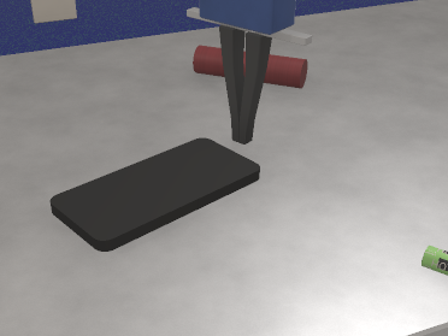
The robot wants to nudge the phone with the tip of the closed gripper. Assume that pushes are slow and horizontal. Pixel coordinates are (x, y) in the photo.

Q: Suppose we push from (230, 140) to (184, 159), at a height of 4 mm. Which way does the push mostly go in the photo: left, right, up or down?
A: left

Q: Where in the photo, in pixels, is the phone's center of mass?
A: (159, 187)

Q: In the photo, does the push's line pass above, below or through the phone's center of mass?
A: Above it

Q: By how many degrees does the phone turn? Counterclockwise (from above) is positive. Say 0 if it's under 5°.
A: 9
